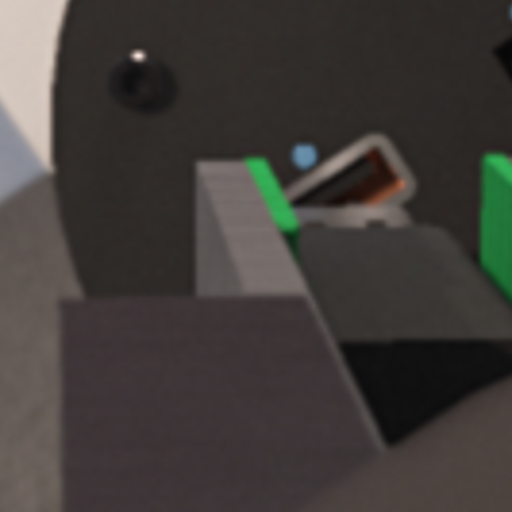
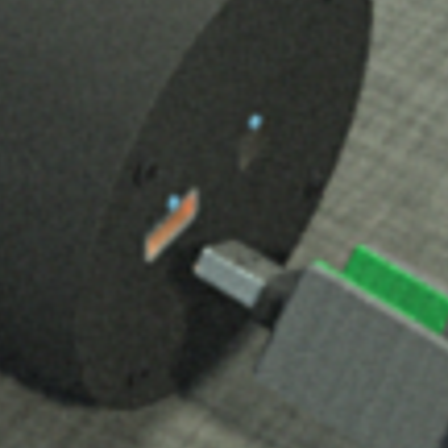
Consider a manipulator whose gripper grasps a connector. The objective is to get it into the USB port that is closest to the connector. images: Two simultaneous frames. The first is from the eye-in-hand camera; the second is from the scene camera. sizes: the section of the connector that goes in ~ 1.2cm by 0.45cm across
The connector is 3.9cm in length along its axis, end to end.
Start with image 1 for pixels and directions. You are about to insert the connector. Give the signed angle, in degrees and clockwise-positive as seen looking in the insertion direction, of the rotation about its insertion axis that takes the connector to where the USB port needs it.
-34°
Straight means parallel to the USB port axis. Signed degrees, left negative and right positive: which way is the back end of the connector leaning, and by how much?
+3°
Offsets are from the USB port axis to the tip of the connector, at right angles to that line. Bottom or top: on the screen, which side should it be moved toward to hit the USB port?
top
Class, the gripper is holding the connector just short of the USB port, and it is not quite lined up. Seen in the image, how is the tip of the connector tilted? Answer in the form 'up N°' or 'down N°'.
up 4°
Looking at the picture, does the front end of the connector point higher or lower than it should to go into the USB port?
higher
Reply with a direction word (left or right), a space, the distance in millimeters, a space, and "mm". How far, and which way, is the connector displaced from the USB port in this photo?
left 1.3 mm
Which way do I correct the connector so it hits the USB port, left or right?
right
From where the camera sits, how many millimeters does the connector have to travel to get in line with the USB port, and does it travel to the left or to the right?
1.3 mm, to the right
